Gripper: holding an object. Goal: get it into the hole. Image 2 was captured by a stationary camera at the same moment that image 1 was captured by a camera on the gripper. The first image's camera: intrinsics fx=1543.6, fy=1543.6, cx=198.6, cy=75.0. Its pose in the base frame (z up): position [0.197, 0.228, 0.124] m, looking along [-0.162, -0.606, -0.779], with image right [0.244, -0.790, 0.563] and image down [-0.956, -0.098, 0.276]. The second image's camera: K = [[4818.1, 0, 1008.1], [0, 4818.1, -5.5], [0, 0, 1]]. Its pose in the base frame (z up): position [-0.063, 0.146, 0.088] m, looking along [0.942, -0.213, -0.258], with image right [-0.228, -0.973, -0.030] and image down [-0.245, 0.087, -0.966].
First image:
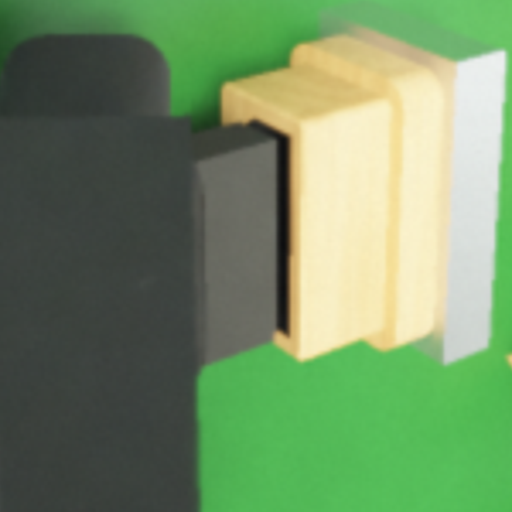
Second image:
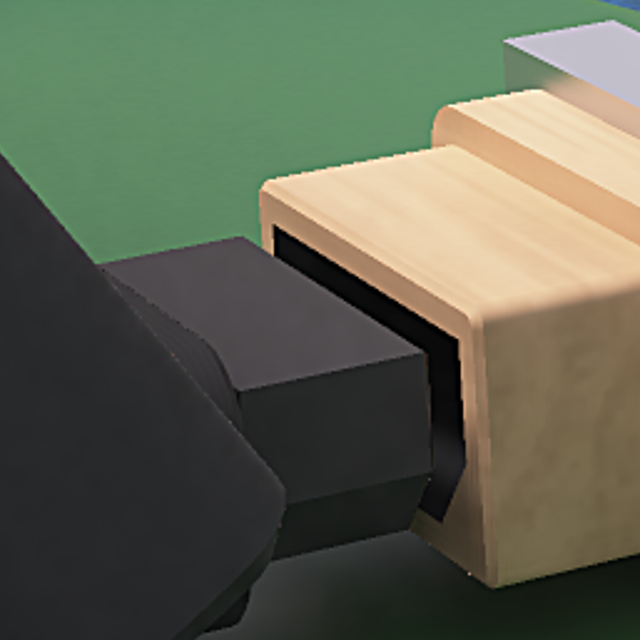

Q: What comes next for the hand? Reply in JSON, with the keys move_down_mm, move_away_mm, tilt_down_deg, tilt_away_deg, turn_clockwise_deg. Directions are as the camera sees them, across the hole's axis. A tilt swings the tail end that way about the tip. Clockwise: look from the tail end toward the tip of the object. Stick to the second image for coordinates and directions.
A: {"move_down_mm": -0.1, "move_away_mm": -0.1, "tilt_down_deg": 0, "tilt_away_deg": 0, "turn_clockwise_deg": 0}
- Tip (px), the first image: (247, 224)
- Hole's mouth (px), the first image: (260, 222)
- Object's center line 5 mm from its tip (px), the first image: (206, 237)
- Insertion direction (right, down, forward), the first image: [0.83, -0.20, 0.53]
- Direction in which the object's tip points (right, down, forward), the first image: [0.83, -0.20, 0.53]
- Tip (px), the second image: (341, 386)
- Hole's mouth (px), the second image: (368, 378)
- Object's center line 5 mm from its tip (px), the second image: (244, 407)
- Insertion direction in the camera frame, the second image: [0.85, -0.16, 0.49]
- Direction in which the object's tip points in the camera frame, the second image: [0.85, -0.16, 0.49]
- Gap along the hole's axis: 1.4 mm
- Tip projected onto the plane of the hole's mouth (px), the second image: (368, 381)
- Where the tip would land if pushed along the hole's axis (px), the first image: (259, 220)
